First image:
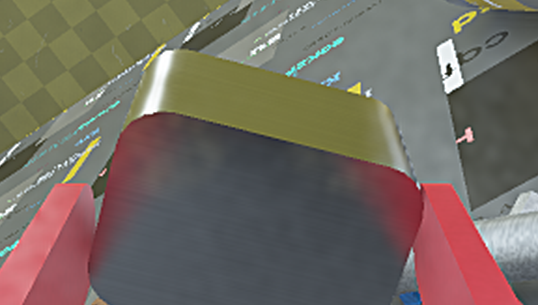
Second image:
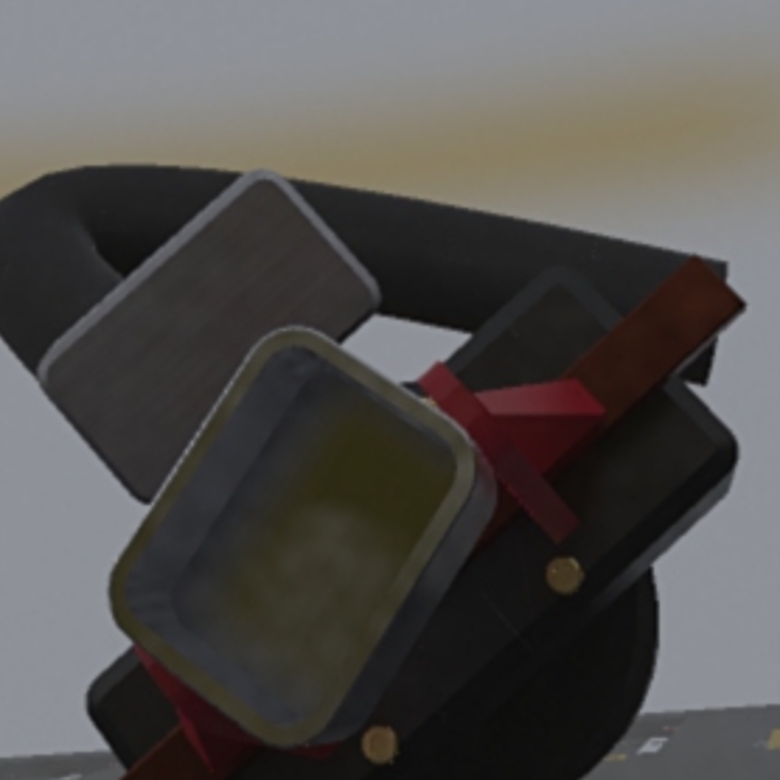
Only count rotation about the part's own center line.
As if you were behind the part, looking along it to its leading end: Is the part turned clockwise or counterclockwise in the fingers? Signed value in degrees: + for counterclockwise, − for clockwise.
-15.3
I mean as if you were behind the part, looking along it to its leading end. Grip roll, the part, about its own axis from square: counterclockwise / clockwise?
Clockwise
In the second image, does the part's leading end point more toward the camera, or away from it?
Toward
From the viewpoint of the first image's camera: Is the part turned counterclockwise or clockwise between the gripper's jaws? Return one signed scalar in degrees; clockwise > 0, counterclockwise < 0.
15.3
